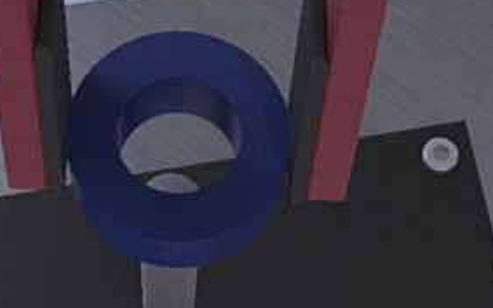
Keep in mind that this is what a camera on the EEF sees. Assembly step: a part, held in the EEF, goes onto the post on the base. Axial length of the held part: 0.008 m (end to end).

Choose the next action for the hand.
It's lined up and straight, so push it straight on.
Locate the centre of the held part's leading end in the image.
(177, 167)
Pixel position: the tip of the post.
(170, 203)
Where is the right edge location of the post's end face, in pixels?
(203, 204)
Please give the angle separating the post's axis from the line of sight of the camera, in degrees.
21°
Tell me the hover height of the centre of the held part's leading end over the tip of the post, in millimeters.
8 mm
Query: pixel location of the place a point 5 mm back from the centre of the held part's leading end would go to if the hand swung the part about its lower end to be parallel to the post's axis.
(178, 148)
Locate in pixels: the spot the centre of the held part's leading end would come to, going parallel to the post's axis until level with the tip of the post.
(177, 196)
